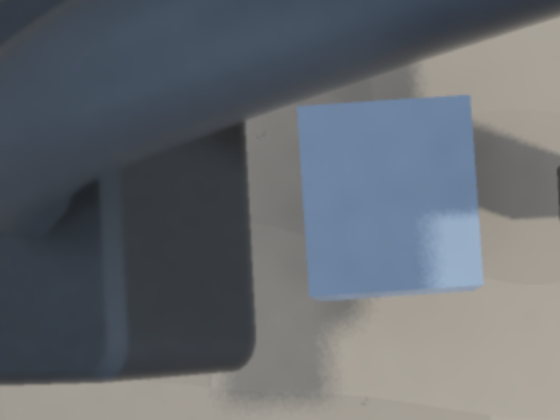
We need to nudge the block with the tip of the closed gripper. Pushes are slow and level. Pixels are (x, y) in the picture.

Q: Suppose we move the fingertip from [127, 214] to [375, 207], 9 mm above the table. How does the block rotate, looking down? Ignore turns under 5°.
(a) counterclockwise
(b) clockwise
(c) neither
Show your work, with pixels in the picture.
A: In the picture, it goes mostly right.
The center of mass is at [390, 204].
The push's line passes through the center of mass.
Pushing right, through the center of mass, slides it with almost no turn.
Answer: c
